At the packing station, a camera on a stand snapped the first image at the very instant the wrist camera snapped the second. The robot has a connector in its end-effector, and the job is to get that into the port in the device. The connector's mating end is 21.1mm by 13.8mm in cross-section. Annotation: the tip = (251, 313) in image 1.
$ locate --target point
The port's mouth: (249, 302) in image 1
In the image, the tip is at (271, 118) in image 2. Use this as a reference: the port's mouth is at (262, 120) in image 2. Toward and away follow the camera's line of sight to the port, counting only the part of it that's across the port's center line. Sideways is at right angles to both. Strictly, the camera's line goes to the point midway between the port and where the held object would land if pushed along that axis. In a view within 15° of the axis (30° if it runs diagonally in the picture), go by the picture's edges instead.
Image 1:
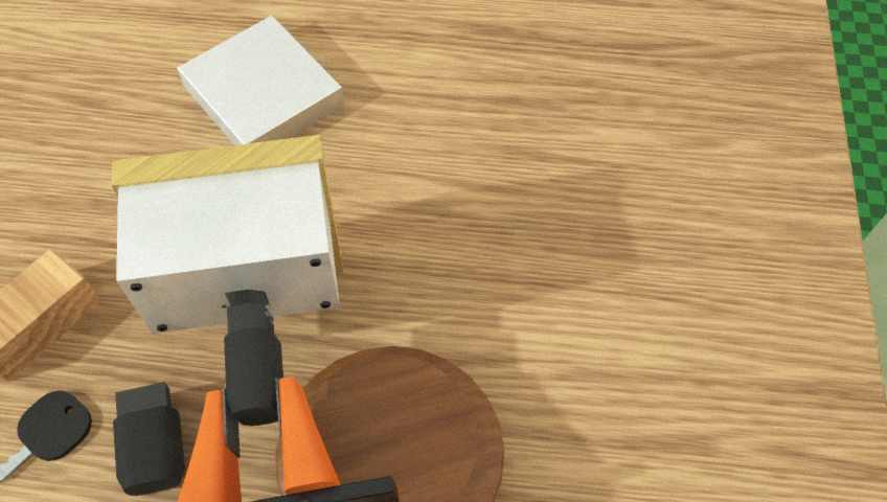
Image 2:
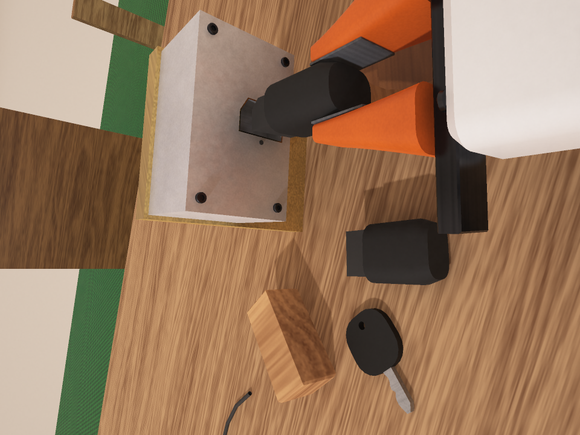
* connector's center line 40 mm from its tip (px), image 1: (257, 410)
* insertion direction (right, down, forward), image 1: [-0.16, -0.86, 0.48]
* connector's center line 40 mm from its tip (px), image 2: (345, 92)
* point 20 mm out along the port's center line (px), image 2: (292, 107)
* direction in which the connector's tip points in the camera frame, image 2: [-0.66, 0.01, 0.75]
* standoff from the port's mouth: 4 mm
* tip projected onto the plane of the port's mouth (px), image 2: (266, 120)
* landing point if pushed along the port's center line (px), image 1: (251, 304)

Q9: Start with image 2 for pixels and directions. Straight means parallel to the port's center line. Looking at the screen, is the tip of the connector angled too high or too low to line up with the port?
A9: Too high

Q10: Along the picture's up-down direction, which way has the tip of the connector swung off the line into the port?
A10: Upward

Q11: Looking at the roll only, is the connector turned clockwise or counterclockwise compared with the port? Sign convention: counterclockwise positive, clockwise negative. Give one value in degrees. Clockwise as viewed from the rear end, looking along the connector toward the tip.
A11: 5.4

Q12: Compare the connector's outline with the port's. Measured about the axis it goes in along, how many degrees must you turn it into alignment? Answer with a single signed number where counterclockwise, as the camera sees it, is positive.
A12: -5.4 degrees

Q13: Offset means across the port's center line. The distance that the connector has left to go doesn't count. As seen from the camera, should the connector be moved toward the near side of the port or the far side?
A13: near
